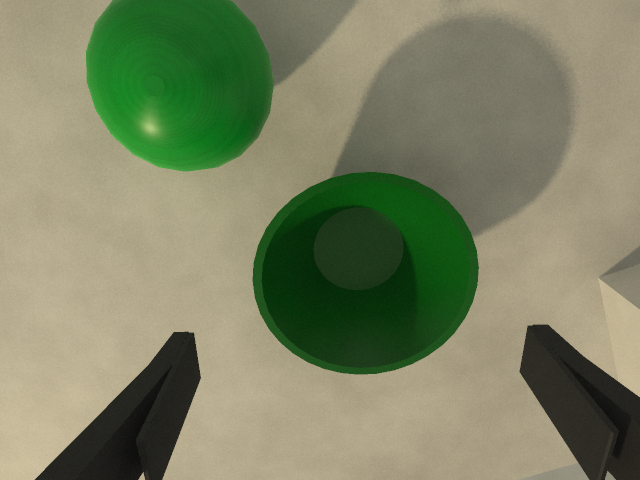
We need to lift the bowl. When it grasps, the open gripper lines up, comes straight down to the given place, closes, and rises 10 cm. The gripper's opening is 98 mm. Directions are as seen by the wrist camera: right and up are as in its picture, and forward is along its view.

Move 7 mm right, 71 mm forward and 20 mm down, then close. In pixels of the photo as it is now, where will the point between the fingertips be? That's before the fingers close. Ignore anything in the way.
(360, 356)

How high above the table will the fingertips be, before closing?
18 mm

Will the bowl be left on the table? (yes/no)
yes

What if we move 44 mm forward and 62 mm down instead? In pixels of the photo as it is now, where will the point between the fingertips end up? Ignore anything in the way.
(349, 478)

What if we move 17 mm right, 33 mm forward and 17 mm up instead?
(396, 285)

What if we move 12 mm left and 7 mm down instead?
(319, 375)

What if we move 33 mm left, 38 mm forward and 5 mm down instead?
(265, 340)
